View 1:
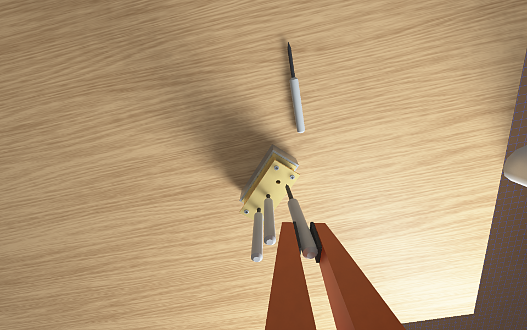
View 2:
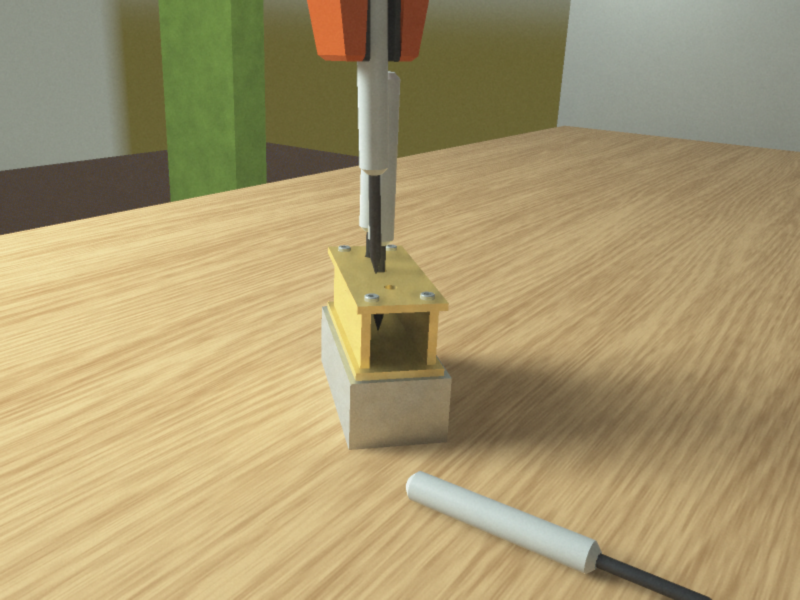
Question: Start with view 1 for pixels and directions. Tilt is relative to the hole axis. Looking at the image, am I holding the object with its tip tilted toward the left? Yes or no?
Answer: Yes
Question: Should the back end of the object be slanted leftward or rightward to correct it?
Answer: It should be slanted leftward.
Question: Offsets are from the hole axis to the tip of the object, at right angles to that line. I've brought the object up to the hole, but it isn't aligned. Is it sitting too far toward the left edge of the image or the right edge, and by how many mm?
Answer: The right edge, 7.3 mm
